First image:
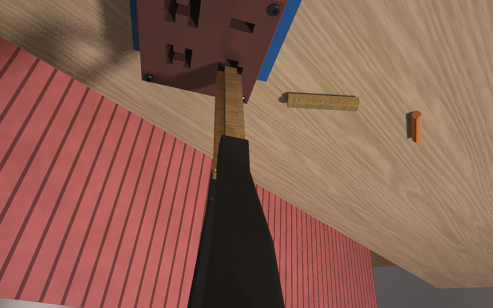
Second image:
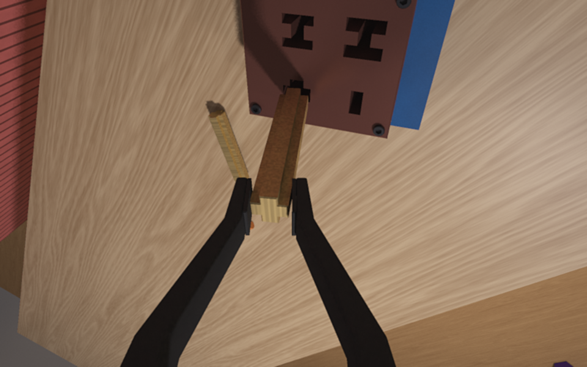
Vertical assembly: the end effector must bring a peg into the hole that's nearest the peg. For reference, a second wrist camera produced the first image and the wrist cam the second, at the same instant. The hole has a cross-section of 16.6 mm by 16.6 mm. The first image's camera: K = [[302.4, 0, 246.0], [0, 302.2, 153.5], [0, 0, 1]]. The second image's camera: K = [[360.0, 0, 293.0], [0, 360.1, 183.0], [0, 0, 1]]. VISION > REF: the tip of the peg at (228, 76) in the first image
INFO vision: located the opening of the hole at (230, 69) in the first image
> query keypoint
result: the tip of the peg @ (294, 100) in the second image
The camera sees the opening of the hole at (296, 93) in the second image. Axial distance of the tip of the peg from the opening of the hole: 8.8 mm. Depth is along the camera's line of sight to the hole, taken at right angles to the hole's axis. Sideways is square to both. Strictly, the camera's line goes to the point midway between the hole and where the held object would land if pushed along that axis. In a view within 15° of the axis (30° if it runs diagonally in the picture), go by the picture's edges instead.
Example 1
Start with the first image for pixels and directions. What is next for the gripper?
Swing the peg's back end 5° to the left and 10° further from the camera, pivoting on its tip. Shift the peg 1.5 mm further from the camera. Then guide it straight in.

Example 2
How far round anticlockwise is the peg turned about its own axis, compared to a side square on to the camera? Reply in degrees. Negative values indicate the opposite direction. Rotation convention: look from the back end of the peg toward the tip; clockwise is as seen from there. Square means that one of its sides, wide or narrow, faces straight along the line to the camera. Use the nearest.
-12
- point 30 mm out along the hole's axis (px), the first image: (225, 103)
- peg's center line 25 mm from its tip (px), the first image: (228, 101)
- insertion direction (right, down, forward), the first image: [0.07, -0.85, 0.52]
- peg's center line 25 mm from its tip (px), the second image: (288, 127)
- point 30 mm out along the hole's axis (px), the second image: (278, 119)
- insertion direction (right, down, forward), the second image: [0.31, -0.63, 0.72]
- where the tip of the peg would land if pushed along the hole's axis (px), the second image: (298, 93)
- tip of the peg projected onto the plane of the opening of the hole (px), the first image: (229, 67)

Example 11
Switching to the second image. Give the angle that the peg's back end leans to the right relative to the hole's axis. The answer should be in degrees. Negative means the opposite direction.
12

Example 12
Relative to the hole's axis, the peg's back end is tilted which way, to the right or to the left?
right
